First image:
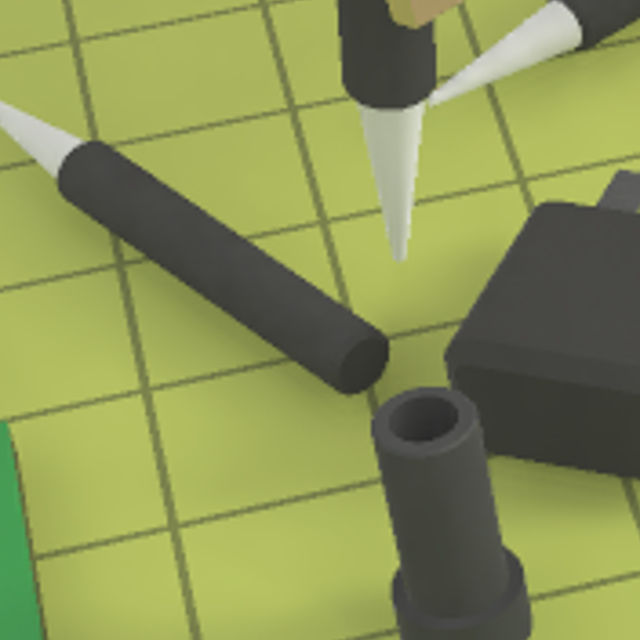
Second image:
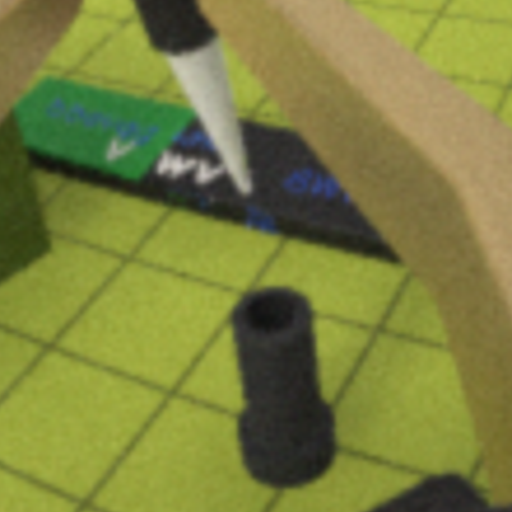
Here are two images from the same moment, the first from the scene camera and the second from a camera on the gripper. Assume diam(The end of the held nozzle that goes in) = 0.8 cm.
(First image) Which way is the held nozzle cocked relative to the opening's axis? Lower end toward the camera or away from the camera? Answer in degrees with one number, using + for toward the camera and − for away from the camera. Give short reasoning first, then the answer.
If it were straight, the held nozzle would be seen about 52° from end-on
It's seen about 45° from end-on
Its tail end leans 52 - 45 = 7° toward the camera, so its lower end points away from the camera
Final answer: -7

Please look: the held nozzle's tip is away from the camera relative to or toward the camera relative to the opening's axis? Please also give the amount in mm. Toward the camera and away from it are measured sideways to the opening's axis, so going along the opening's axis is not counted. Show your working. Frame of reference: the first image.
The first image: lower end at (399, 256), opening at (423, 419)
The second image: lower end at (246, 190), opening at (271, 312)
Let g be the gap along the axis, d the offset away from the first image's camera, and s the offset to the right in the first image
s ≈ 1.0 mm
In the first image it looks 19.4 mm out along the axis: 0.76 g + 0.65 d = 19.4
In the second image it looks 18.1 mm out along the axis: 0.71 g - 0.41 d - 0.57 s = 18.1
Solving: g = 26.0 mm, d = -0.5 mm
Final answer: toward, 0.5 mm

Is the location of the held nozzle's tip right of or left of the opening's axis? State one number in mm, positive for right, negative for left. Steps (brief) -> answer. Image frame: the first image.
Lower end at (399, 256), opening at (423, 419)
Gap along the axis ≈ 26.1 mm
Pushed straight in, it lands at (432, 421)
Its miss has a component of 8.6 px right
Scale that way ≈ 8.21 px/mm
Offset = 8.6 / 8.21 = 1.0 mm
Final answer: +1.0

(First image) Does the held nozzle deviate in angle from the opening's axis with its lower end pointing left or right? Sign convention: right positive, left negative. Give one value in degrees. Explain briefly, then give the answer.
Lower end at (399, 256)
30 mm back along its center line: (388, 67)
If it were straight, that would be at (356, 48)
The difference has a component of 27.5 px right
At about 9.05 px/mm, that's 27.5 / 9.05 = 3.0 mm
Its tail end leans asin(3.0 / 30) = 6° that way, so its lower end points left
Final answer: -6
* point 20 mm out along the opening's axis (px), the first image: (397, 294)
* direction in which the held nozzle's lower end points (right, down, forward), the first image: [-0.11, 0.63, 0.77]
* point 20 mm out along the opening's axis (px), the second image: (258, 218)
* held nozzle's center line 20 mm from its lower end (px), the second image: (205, 81)
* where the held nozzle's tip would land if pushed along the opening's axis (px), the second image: (264, 315)

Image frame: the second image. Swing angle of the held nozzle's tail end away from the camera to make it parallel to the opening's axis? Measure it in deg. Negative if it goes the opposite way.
0

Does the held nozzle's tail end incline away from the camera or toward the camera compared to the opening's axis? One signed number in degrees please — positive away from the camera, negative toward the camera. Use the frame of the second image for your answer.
0

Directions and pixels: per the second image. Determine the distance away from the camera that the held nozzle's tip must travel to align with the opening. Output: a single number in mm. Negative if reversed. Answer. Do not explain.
+0.4
